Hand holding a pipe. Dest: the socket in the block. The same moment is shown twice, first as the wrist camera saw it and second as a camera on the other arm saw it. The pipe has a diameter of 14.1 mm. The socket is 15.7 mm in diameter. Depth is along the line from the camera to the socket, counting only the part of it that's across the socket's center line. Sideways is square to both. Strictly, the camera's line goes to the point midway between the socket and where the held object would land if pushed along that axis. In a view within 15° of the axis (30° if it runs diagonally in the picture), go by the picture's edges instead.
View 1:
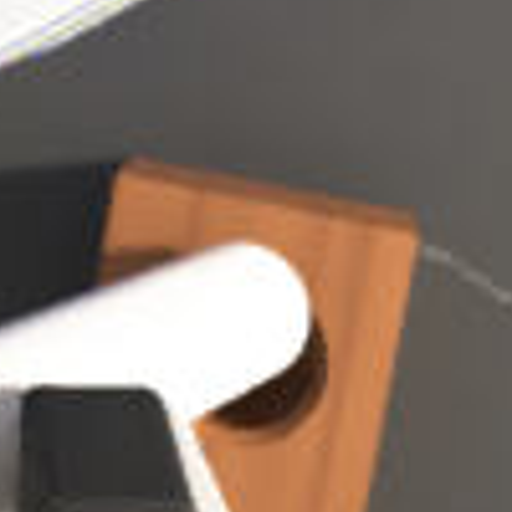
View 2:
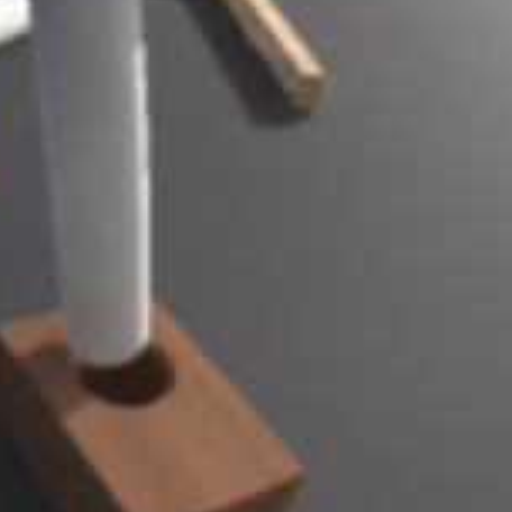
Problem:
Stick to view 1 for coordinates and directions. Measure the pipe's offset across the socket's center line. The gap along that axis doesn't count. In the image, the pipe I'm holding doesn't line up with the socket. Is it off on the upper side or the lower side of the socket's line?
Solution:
upper

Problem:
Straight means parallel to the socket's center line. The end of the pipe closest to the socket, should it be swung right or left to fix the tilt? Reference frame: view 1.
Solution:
It should be swung left.

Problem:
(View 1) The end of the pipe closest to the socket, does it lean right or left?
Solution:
It leans right.
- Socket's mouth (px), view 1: [238, 359]
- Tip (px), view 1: [239, 310]
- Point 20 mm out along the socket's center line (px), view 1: [226, 400]
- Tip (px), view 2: [106, 331]
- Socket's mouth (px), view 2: [123, 368]
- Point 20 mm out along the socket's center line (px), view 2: [149, 271]
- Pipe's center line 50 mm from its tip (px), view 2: [91, 90]
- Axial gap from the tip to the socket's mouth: 3.5 mm
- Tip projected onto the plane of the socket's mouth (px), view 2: [102, 347]
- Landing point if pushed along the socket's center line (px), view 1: [241, 304]

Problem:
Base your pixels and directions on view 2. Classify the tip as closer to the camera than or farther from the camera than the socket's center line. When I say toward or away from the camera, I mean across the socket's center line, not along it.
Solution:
Farther

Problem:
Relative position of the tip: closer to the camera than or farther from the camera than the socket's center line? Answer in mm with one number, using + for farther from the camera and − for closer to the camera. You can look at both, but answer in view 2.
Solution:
+3.8
